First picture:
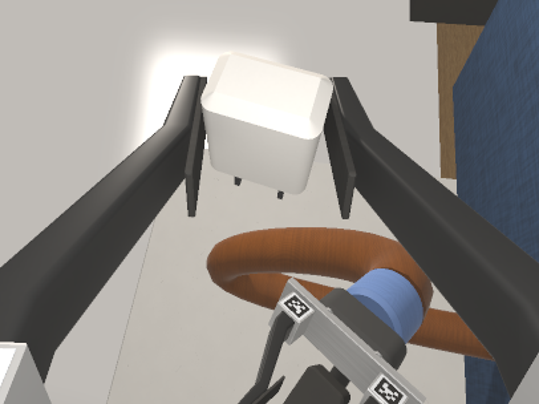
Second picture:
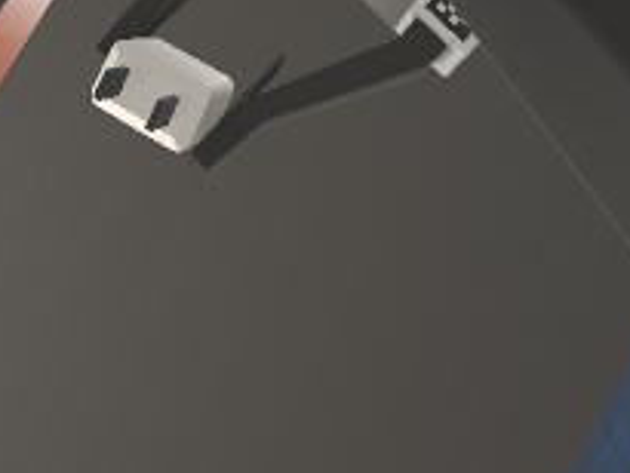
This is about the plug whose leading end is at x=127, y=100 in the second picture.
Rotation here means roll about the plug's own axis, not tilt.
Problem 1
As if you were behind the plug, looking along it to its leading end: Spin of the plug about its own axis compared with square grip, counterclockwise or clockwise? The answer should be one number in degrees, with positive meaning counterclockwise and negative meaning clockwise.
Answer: -18
